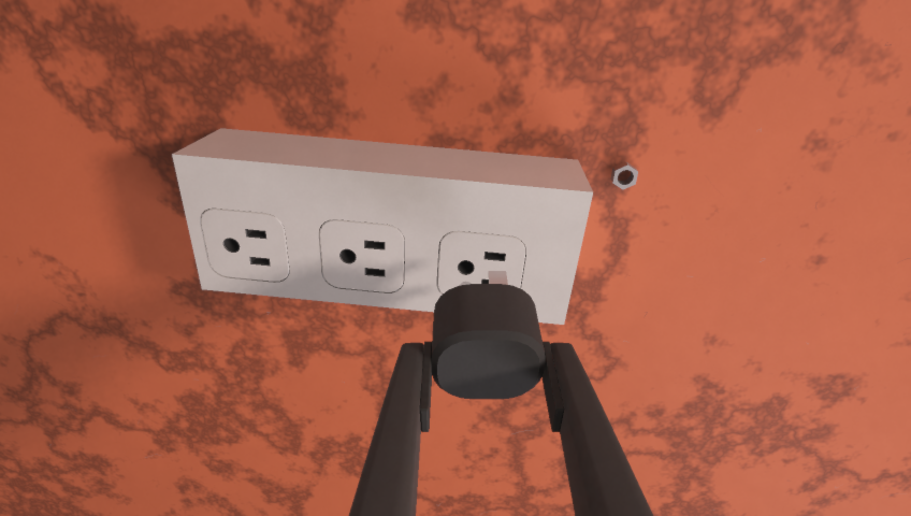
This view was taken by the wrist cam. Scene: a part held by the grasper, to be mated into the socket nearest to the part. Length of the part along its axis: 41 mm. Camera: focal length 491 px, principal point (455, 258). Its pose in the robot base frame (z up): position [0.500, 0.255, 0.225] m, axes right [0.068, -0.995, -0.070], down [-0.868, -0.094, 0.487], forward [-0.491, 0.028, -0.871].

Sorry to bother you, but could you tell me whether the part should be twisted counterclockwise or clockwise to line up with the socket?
Clockwise
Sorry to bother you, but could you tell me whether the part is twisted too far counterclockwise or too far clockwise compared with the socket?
Counterclockwise
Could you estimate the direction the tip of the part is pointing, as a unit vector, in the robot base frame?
[0.10, 0.08, -0.99]
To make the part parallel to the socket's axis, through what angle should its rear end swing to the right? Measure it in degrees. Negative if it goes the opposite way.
-4.1
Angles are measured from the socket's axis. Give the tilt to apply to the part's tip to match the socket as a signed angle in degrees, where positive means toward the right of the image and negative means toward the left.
+4.1°
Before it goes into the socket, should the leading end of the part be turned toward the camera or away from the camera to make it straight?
away
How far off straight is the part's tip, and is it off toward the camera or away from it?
5.8°, toward the camera
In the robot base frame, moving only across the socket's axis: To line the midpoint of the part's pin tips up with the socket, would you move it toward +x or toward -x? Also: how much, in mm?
4.3 mm -x
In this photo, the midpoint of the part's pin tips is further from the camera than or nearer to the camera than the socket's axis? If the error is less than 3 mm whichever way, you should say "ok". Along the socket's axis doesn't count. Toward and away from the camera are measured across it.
Nearer
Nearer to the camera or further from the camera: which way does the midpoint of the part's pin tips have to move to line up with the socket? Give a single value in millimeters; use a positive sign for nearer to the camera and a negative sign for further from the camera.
-4.3
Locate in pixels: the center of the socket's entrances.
(480, 269)
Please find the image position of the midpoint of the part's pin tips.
(482, 285)
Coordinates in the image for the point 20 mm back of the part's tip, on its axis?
(484, 323)
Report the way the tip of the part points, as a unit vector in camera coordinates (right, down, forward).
[0.00, -0.58, 0.82]
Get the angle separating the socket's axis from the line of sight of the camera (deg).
30.5
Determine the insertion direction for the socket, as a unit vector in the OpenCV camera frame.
[0.07, -0.49, 0.87]
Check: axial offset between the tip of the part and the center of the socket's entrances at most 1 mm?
No
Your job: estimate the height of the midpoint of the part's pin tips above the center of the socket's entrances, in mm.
19.1
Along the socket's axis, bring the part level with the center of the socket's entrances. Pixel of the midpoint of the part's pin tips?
(483, 259)
